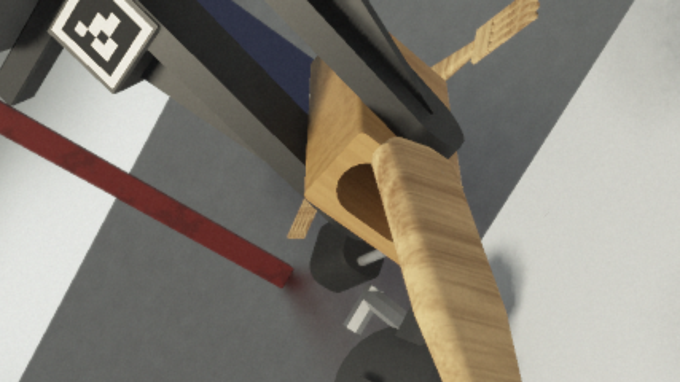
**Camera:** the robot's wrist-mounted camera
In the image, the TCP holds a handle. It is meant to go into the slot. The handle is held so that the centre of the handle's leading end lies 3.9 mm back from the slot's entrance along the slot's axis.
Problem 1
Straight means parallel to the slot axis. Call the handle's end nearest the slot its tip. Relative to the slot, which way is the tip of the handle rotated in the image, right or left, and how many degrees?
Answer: Left, 9 degrees

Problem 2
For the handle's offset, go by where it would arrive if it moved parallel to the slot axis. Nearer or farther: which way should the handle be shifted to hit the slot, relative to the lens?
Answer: Farther

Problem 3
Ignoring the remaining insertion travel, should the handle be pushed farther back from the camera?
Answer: Yes.

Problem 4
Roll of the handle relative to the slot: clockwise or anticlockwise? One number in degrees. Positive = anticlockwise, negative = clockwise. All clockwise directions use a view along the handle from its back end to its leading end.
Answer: 13

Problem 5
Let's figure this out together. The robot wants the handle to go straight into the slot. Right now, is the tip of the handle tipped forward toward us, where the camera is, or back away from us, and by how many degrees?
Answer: Forward toward us, 9 degrees.

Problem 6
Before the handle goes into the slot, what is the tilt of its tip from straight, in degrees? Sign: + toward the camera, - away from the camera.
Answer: +9°

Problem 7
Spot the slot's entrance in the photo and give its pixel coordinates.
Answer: [386, 205]

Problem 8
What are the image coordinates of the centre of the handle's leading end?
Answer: [409, 151]

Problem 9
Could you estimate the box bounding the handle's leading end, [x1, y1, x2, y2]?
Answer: [384, 136, 433, 164]

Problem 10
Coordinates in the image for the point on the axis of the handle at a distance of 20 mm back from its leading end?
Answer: [434, 230]

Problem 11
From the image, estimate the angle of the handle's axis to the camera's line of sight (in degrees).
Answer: 41

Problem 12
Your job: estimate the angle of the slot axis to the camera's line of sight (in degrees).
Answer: 33

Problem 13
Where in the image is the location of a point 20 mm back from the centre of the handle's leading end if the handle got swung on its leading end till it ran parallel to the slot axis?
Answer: [415, 217]

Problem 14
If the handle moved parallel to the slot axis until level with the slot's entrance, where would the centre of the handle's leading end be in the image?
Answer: [408, 139]
